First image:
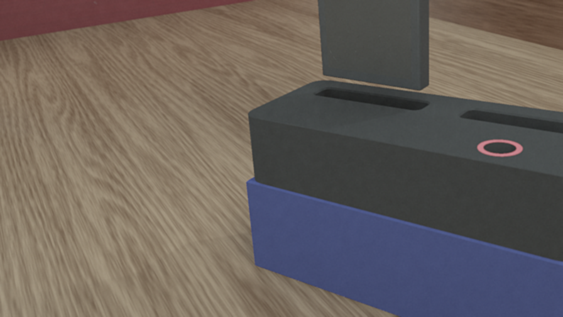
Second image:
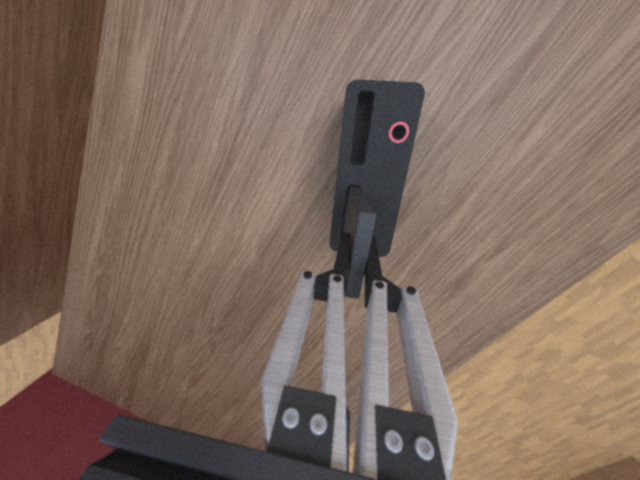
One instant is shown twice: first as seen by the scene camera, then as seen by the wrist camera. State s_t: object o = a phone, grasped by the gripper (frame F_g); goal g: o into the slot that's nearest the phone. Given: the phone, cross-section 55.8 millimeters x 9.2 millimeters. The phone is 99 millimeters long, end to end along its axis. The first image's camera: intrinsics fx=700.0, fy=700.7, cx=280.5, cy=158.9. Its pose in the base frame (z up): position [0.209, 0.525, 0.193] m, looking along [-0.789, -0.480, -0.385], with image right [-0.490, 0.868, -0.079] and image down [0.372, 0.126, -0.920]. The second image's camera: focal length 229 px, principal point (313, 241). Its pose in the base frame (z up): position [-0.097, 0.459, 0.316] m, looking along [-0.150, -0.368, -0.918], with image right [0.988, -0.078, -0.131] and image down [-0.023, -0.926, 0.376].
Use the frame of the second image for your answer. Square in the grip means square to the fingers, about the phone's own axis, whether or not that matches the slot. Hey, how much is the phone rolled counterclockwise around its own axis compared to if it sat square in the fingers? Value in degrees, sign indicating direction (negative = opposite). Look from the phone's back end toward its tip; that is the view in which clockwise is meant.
-1.2
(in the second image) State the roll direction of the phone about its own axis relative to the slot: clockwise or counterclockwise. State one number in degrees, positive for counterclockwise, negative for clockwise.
-1.3
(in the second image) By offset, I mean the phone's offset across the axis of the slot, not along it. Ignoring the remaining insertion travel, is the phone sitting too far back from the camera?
No.
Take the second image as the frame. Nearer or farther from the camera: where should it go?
farther
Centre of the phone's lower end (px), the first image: (373, 80)
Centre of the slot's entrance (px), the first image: (369, 98)
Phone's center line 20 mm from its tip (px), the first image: (372, 39)
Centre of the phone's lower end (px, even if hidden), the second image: (350, 215)
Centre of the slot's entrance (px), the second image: (350, 215)
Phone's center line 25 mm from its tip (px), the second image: (351, 222)
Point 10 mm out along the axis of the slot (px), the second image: (350, 217)
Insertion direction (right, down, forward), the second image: [0.13, -0.38, 0.92]
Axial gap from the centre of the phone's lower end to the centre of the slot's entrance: 9 mm
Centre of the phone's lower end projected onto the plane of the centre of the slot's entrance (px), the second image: (350, 212)
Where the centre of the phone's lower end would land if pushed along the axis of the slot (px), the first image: (374, 98)
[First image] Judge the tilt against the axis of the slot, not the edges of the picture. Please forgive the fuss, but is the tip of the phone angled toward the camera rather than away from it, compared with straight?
No
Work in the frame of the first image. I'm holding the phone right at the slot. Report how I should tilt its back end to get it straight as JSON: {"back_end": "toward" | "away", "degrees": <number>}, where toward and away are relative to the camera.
{"back_end": "away", "degrees": 2.3}
